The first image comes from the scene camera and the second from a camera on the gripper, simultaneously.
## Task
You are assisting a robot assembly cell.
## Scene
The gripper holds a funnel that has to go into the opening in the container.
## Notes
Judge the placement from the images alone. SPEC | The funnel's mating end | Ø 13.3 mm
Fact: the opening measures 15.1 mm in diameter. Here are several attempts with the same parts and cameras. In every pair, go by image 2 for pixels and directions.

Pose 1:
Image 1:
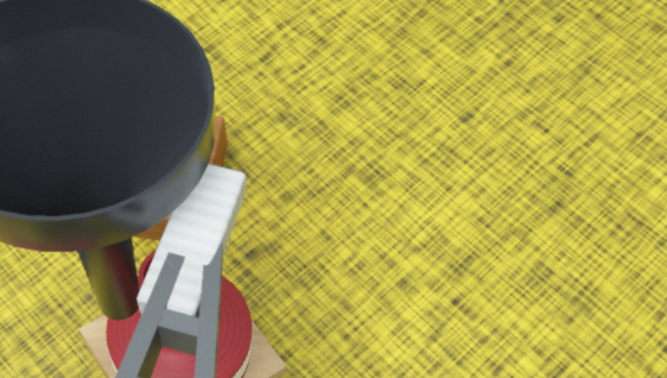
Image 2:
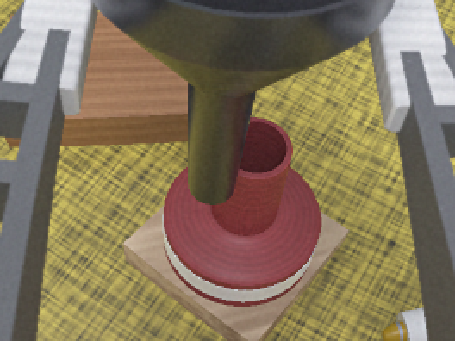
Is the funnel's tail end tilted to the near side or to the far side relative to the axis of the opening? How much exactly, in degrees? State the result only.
0°
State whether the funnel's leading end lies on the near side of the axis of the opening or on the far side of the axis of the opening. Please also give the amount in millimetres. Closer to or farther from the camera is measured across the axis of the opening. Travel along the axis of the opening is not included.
Near side, 12.6 mm
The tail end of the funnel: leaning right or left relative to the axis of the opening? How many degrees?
0°
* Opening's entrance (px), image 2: [255, 146]
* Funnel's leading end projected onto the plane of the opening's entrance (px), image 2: [211, 185]

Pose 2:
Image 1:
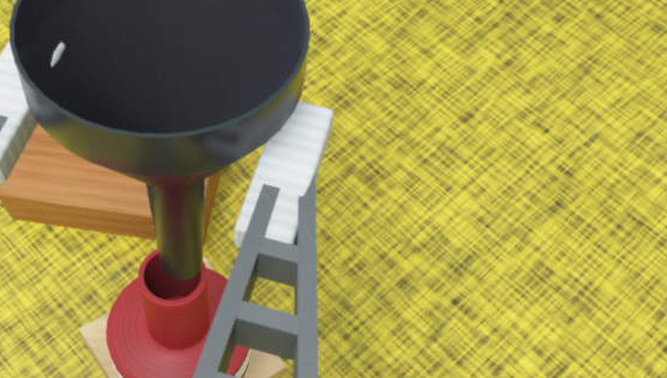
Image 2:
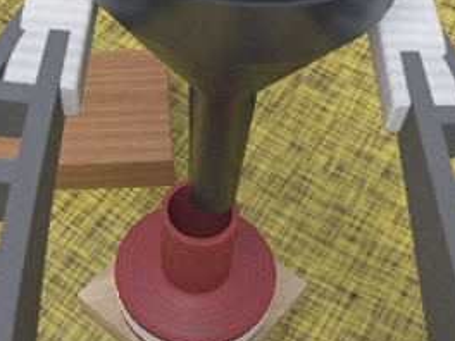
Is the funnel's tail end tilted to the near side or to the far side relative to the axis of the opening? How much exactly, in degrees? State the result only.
Far side, 2°
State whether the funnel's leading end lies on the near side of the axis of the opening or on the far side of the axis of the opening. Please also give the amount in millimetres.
Far side, 1.4 mm
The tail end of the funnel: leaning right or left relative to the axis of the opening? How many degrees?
0°
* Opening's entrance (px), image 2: [200, 210]
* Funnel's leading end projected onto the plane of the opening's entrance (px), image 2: [211, 206]
